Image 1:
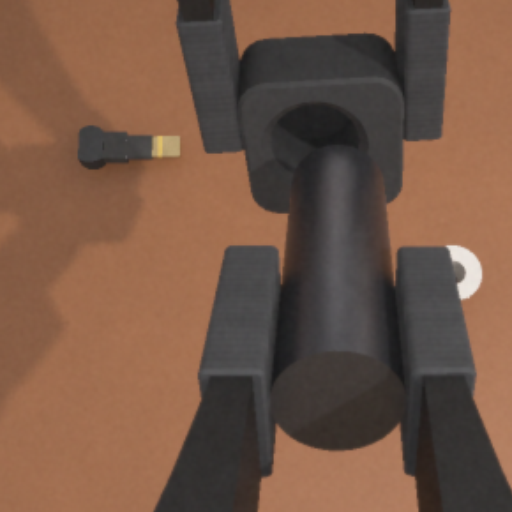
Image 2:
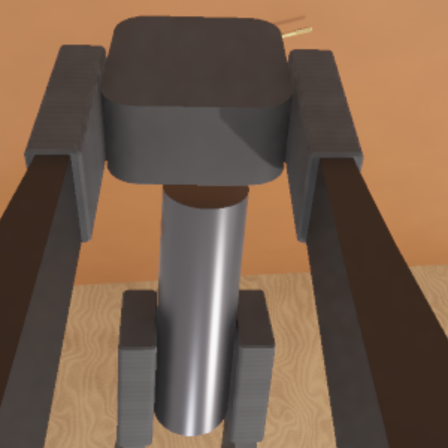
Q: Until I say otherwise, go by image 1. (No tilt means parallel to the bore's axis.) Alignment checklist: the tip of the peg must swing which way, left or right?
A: left
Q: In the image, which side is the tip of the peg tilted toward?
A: Right
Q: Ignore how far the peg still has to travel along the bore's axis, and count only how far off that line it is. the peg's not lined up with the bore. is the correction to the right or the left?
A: to the left
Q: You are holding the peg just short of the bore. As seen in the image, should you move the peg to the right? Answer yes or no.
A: No
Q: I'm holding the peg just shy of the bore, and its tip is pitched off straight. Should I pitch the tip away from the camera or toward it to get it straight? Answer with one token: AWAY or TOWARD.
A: TOWARD
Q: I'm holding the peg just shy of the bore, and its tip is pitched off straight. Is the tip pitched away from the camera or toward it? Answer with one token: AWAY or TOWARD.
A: AWAY
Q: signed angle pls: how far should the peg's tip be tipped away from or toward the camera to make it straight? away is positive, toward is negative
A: -11°
